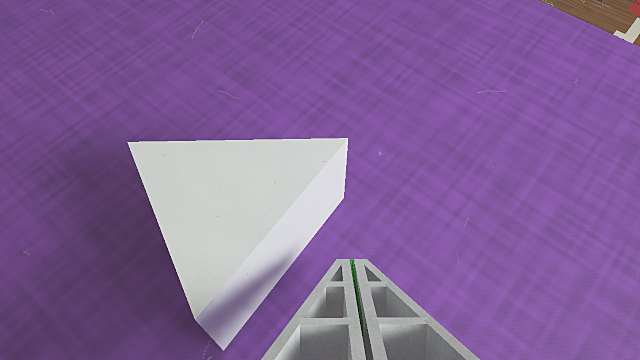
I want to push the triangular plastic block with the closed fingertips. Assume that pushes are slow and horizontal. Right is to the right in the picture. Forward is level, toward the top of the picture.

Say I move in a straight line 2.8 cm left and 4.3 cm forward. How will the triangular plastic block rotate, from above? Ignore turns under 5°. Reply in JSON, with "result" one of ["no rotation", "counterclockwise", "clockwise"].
{"result": "counterclockwise"}
